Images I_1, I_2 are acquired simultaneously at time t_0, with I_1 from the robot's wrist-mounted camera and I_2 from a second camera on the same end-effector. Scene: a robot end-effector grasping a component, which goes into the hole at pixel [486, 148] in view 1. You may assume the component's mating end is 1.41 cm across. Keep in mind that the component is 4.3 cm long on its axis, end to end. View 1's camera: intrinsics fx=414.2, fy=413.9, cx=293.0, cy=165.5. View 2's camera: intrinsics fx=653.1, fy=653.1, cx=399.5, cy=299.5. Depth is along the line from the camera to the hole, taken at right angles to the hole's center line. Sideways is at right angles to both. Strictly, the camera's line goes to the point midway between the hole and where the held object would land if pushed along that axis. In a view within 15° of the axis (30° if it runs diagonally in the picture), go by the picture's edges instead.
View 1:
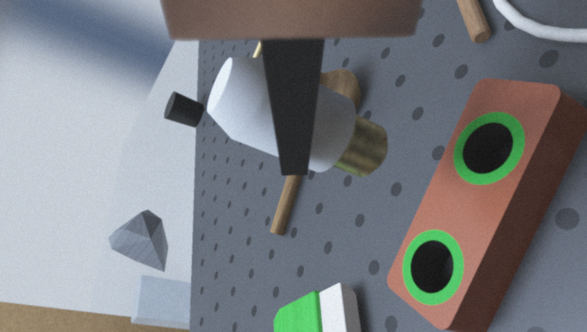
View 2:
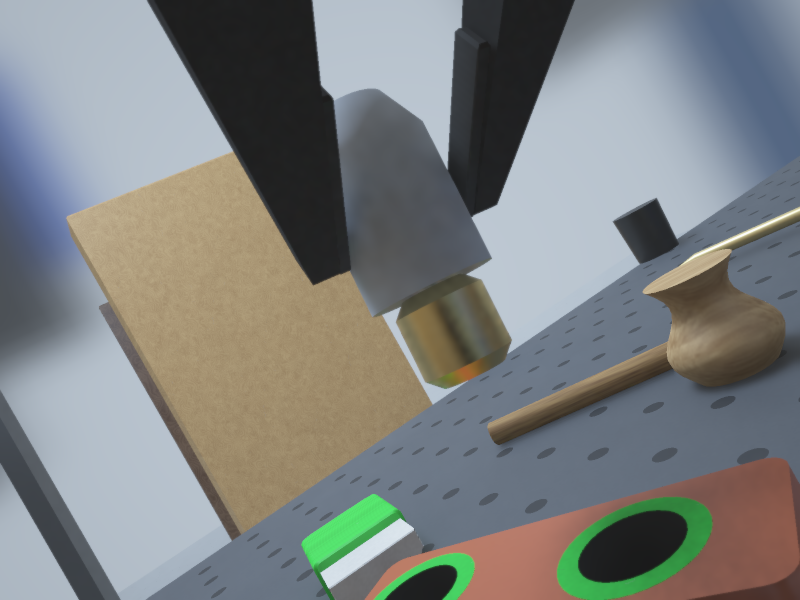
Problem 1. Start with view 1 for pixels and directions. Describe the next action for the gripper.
Tilt the component's tail end 5.2° toward the viewer, pivoting on its tip. Move the component 13.7 mm toward the top of the picture and 8.8 mm toward the viewer. Then push it straight in.
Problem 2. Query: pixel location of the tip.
(374, 153)
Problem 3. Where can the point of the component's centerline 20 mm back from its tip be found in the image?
(310, 125)
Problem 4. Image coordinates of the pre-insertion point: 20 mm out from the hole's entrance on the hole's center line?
(437, 121)
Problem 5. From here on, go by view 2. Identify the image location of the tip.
(474, 373)
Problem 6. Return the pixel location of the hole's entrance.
(631, 544)
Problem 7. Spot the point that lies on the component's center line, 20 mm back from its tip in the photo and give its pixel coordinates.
(414, 252)
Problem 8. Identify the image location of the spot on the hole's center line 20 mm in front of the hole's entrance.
(551, 403)
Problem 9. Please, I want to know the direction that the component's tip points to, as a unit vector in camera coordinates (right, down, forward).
[0.44, 0.89, -0.06]
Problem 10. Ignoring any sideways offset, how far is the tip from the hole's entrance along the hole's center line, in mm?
25.4 mm
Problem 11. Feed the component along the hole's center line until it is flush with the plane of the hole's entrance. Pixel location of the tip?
(559, 524)
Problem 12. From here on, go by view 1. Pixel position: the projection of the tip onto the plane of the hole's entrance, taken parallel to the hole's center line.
(438, 181)
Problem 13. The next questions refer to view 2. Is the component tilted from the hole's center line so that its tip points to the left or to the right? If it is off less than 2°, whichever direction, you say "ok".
Left
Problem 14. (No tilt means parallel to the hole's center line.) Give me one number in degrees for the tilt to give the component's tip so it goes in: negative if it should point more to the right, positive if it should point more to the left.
-2.9°
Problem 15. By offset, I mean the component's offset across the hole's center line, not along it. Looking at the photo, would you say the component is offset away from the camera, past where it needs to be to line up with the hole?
Yes
